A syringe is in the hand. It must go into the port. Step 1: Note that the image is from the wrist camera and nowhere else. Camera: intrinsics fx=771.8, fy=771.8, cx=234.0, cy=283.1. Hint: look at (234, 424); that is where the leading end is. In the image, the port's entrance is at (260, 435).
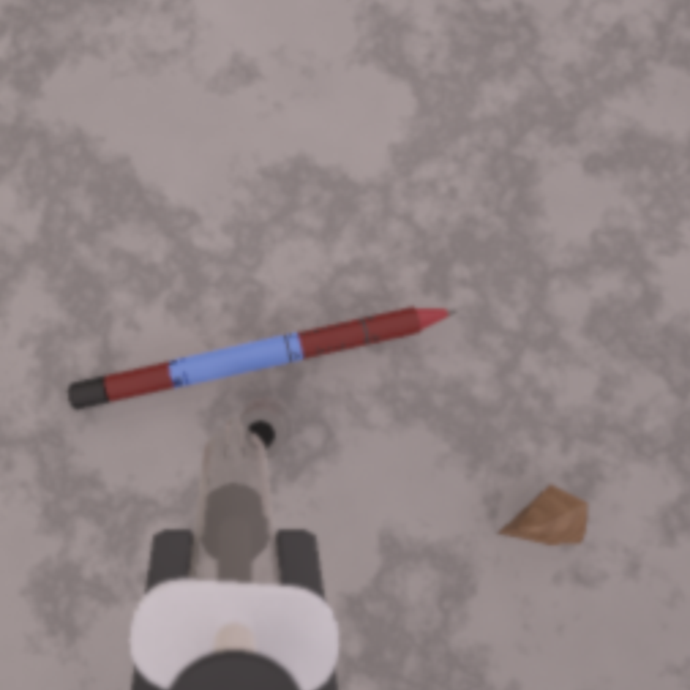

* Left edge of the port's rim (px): (245, 435)
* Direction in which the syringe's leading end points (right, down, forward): [0.00, -0.15, 0.99]
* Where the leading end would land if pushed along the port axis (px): (236, 423)
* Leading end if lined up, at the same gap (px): (259, 436)
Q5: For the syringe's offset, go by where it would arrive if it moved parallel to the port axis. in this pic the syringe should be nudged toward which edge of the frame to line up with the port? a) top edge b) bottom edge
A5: b
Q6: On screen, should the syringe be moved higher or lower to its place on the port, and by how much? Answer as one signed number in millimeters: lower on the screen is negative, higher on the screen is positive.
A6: -2.8 mm
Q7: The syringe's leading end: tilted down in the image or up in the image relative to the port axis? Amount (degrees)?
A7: Up, 16 degrees
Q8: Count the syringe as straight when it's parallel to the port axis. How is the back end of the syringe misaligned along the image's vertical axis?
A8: Tilted down
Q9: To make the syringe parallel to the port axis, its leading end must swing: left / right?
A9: Right
